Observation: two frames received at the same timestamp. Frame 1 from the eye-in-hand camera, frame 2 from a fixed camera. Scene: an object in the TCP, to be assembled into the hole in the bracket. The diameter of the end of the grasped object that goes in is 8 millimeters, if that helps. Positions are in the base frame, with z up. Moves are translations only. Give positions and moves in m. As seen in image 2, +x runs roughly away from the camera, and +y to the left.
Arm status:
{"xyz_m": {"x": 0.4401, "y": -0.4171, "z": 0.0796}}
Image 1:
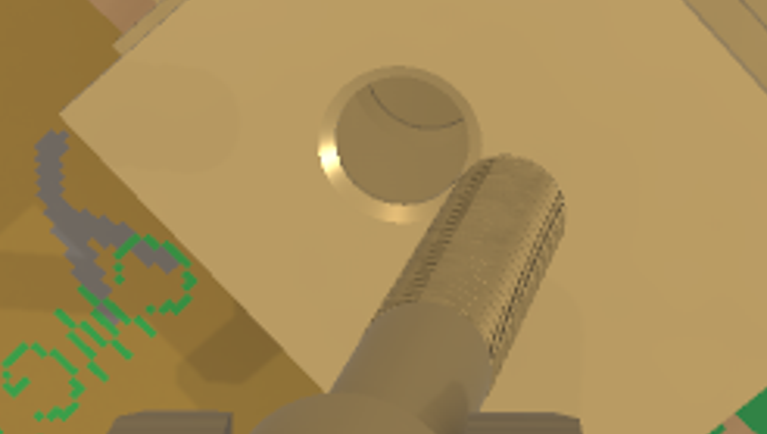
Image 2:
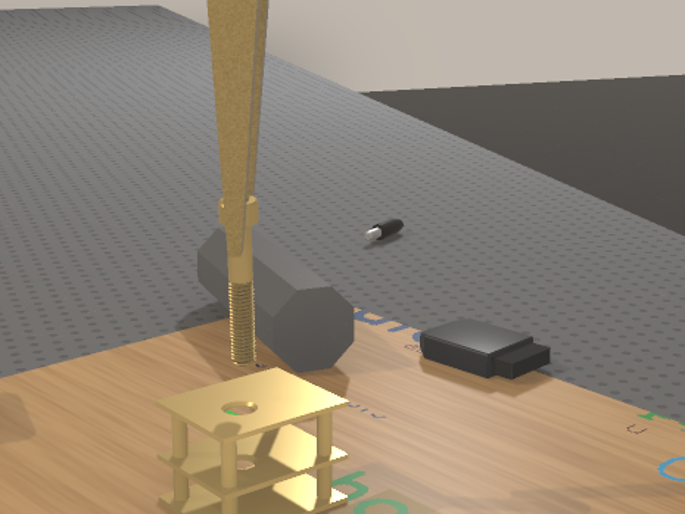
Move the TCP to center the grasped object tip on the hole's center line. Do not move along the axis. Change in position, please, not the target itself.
{"x": -0.0085, "y": 0.0013, "z": 0.0000}
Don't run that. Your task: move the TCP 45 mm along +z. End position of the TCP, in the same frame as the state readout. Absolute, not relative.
{"x": 0.4401, "y": -0.4171, "z": 0.1246}
